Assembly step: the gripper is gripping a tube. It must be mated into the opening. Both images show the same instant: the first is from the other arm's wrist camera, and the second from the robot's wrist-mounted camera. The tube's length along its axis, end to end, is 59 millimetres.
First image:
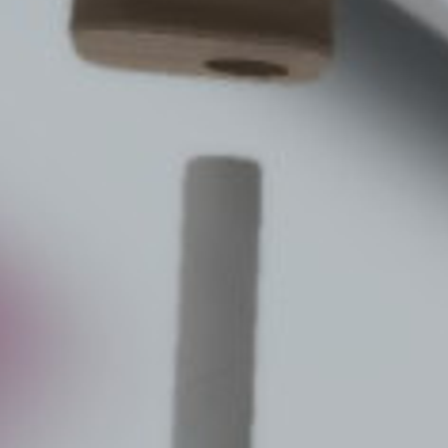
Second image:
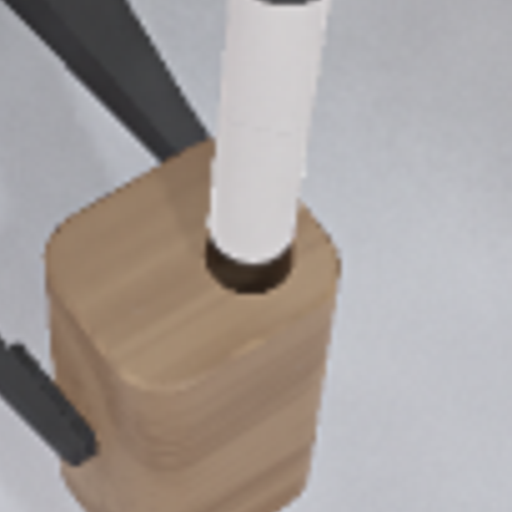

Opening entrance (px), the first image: (247, 68)
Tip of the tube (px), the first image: (223, 161)
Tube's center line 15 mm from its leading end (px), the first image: (217, 299)
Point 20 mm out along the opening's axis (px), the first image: (232, 252)
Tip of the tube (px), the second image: (251, 229)
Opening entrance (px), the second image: (249, 254)
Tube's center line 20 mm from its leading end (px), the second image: (264, 117)
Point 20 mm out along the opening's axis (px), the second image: (257, 155)
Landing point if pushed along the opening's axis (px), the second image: (247, 276)
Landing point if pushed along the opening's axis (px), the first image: (231, 70)
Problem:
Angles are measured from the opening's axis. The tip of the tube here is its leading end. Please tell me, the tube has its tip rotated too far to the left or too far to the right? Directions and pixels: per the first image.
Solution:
Too far to the left.
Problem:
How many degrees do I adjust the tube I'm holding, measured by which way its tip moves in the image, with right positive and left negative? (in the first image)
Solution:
2°
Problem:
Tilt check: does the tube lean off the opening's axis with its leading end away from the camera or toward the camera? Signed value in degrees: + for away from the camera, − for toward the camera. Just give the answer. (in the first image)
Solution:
1
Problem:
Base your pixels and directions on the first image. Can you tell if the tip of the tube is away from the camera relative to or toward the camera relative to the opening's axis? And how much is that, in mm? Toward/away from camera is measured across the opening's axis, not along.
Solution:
2 mm away
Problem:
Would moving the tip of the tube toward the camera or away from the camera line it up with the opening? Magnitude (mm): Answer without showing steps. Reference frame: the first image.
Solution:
2 mm toward
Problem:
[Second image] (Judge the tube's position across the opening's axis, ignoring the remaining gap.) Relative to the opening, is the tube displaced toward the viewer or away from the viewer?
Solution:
Toward the viewer
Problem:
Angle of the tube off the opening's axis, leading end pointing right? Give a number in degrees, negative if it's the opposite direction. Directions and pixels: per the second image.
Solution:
-1
